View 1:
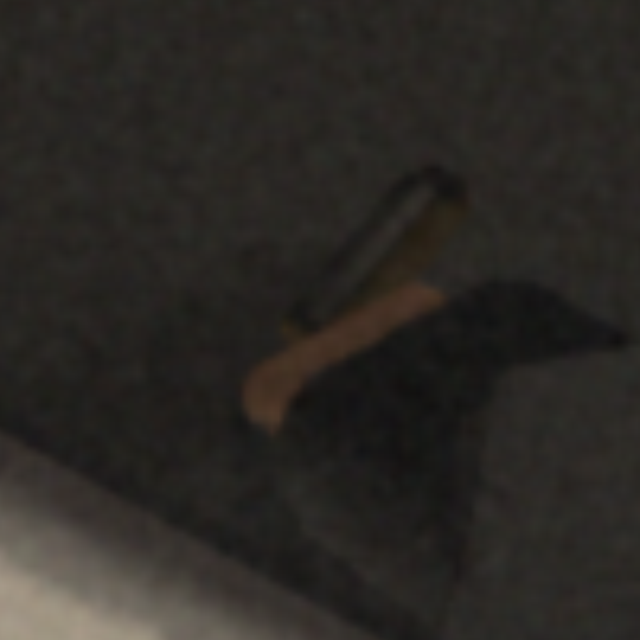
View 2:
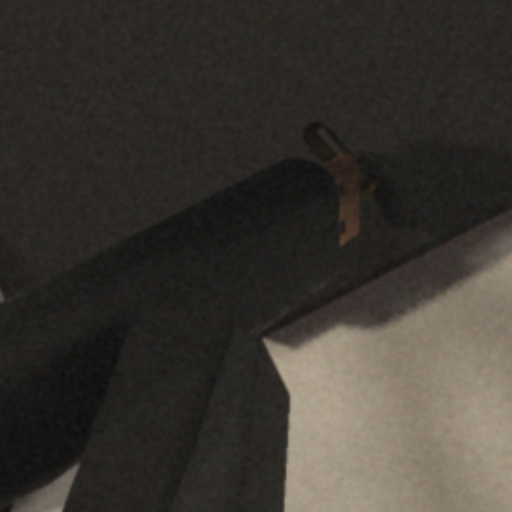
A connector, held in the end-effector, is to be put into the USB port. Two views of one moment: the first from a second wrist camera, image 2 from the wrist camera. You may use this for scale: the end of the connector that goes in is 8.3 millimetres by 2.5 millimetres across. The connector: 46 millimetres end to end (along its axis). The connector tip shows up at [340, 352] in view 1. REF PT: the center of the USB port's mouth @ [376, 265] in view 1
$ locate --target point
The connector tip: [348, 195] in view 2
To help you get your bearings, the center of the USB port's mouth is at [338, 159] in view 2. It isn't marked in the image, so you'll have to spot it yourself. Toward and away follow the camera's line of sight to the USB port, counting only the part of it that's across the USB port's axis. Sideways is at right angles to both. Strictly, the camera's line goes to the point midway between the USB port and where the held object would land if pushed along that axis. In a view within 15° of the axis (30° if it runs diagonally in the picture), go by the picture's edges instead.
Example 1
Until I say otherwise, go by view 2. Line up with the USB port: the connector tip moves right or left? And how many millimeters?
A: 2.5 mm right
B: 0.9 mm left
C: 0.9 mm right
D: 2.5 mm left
D
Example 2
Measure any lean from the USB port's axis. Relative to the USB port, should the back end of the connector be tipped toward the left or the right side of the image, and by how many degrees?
Toward the right side, 16.2 degrees
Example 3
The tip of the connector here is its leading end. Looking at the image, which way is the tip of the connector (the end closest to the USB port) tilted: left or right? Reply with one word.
right
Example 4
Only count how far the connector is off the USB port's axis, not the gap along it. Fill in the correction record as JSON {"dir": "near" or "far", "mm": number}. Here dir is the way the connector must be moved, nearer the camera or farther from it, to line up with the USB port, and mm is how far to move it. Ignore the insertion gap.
{"dir": "near", "mm": 1.2}
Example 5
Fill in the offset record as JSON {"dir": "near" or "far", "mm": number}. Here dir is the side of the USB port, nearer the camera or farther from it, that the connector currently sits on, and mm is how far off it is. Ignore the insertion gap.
{"dir": "far", "mm": 1.2}
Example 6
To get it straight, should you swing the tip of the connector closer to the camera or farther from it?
closer
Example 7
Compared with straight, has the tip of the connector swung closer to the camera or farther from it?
farther
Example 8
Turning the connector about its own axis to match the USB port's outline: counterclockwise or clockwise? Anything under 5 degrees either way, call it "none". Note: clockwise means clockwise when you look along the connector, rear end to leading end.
counterclockwise
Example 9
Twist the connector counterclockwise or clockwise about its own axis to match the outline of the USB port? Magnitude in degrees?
counterclockwise, 33.3 degrees
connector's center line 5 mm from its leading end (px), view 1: [399, 392]
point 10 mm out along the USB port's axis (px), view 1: [449, 412]
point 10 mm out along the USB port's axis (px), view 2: [299, 220]
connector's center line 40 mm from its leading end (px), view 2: [13, 400]
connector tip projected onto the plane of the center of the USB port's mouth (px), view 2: [356, 181]
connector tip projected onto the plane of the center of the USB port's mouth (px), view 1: [325, 320]
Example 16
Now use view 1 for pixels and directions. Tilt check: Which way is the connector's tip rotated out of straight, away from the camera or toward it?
The tip is rotated 8.8° away from the camera.
